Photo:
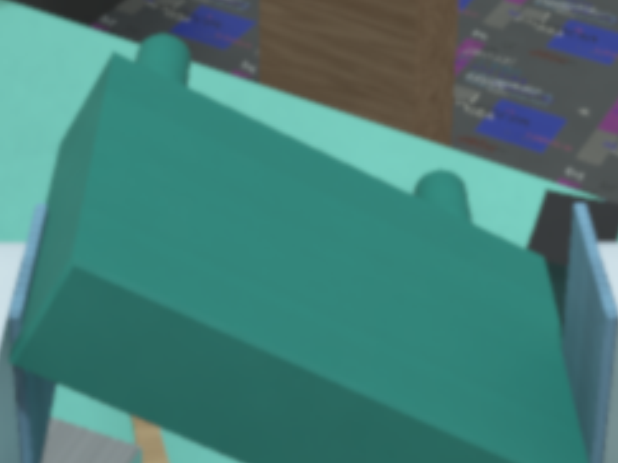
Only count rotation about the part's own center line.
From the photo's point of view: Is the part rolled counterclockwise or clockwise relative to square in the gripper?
Clockwise
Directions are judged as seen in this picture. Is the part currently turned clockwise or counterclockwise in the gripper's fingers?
Clockwise
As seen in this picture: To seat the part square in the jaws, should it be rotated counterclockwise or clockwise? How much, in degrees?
Counterclockwise, 29.0°
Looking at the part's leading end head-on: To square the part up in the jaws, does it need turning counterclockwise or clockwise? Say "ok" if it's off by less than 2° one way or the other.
Clockwise
